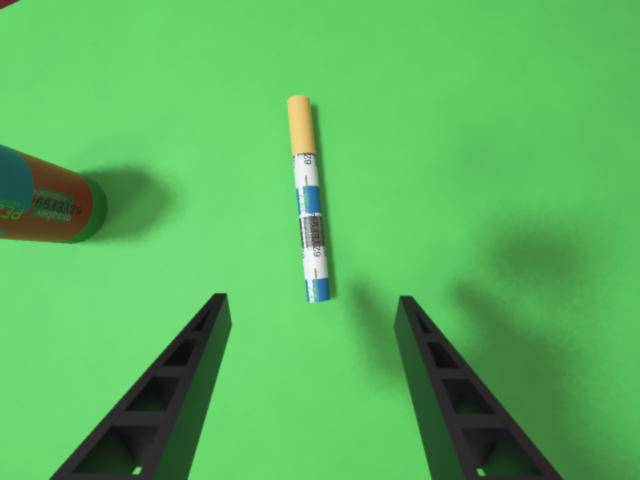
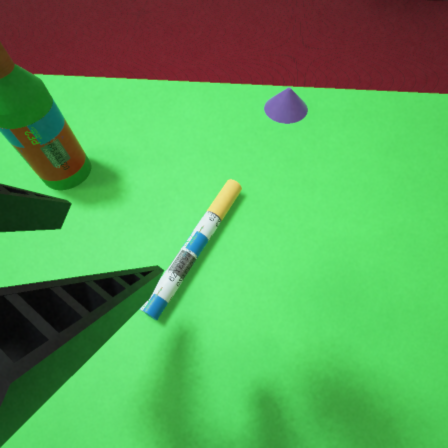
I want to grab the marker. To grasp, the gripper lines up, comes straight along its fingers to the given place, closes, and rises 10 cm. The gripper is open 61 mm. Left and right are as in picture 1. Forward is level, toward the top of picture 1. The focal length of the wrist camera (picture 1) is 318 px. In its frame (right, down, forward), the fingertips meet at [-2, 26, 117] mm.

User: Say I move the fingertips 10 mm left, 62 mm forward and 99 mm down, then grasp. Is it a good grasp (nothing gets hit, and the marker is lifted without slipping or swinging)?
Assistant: Yes

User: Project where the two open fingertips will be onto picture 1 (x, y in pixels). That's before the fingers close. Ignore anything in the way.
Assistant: [254, 195] and [343, 197]

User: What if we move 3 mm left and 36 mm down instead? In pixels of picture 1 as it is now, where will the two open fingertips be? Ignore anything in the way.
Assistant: [244, 298] and [371, 299]

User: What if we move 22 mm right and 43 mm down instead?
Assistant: [297, 296] and [418, 297]

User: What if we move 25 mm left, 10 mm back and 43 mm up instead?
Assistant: [67, 385] and [337, 387]

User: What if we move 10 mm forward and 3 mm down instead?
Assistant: [231, 282] and [392, 284]

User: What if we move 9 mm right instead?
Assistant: [253, 309] and [419, 311]

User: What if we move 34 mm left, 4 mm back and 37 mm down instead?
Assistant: [179, 306] and [307, 307]

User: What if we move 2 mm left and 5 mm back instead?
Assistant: [222, 324] and [390, 326]

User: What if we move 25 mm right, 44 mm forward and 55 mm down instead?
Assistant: [303, 212] and [414, 214]
